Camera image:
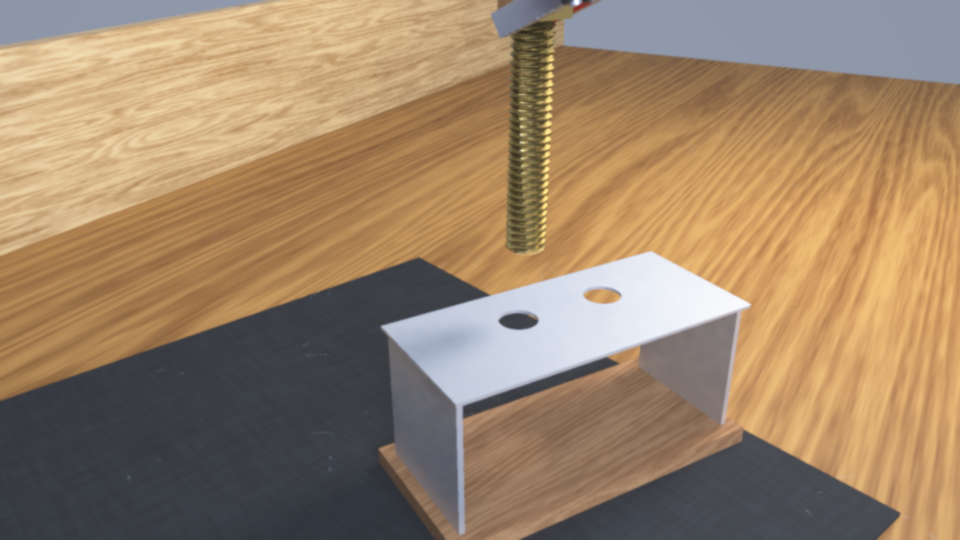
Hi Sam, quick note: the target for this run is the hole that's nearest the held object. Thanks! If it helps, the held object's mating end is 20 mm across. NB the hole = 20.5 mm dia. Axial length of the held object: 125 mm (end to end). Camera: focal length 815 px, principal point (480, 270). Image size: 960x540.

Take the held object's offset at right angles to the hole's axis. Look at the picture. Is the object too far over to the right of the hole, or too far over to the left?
right
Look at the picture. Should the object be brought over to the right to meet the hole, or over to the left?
left
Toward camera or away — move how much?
5.3 mm toward the camera.
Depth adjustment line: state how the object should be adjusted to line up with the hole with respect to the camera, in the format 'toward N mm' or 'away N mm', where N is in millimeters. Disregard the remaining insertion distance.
toward 5.3 mm
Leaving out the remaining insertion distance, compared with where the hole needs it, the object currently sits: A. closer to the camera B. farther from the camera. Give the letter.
B
